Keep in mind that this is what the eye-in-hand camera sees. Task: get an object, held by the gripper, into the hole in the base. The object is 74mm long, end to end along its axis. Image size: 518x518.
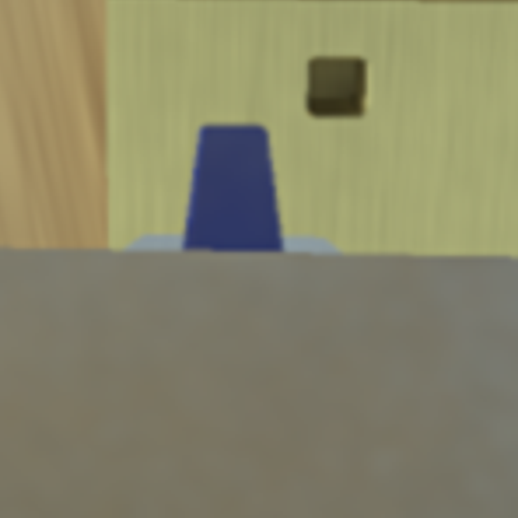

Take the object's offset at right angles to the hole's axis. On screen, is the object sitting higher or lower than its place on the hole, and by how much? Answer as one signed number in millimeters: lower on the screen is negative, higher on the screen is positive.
-3.2 mm
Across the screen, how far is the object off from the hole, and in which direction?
18.5 mm to the left
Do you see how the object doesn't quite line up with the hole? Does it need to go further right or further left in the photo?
It needs to go further right.
